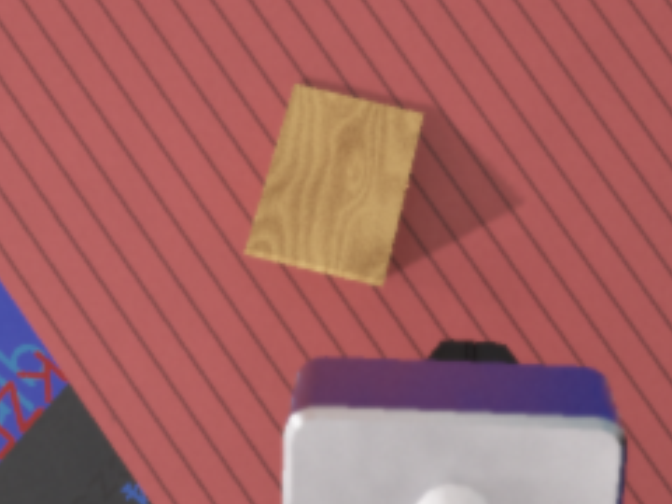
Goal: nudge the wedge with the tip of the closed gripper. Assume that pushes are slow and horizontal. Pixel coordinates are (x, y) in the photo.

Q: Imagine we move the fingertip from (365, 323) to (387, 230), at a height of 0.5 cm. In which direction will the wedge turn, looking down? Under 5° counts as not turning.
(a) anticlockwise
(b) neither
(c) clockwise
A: a

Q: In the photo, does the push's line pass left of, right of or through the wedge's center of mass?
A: Right of it

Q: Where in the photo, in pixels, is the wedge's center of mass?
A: (332, 204)

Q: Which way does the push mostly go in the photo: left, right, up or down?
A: up
